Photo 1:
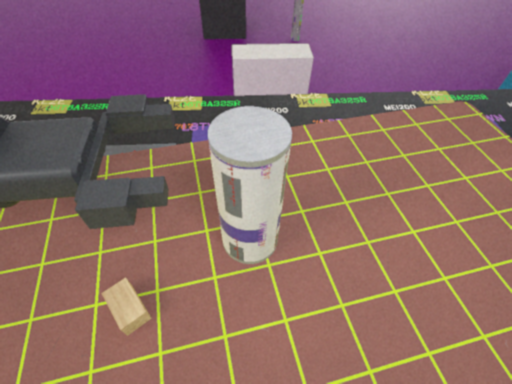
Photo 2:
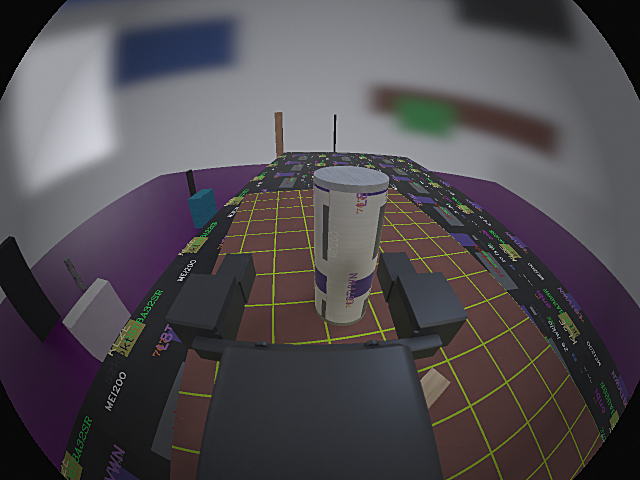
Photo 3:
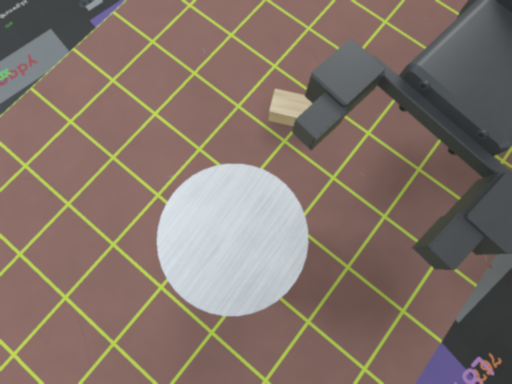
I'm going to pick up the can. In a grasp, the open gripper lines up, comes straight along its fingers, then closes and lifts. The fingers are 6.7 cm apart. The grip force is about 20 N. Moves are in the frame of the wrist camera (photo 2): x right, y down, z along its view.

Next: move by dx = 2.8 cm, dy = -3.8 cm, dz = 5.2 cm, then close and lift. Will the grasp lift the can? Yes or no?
Yes
